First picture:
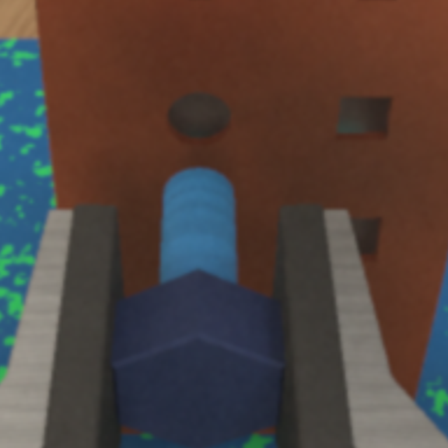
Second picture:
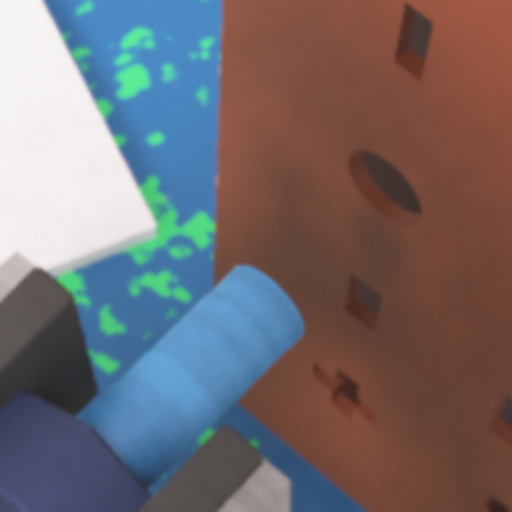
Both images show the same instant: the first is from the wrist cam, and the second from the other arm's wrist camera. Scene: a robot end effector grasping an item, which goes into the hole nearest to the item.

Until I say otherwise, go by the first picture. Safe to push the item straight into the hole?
Yes. It's lined up and straight, so slide it straight in.
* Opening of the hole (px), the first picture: [199, 119]
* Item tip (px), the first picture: [198, 195]
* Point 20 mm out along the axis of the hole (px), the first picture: [199, 198]
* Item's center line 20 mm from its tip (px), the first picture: [198, 292]
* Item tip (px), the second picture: [268, 301]
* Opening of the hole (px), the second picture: [384, 188]
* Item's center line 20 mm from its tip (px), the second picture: [142, 425]
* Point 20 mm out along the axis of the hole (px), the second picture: [266, 305]
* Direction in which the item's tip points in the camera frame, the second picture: [0.67, -0.68, 0.29]
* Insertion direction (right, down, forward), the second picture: [0.67, -0.68, 0.30]
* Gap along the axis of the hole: 19.5 mm
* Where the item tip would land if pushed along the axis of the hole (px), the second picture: [384, 188]
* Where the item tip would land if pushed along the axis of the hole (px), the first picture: [198, 119]
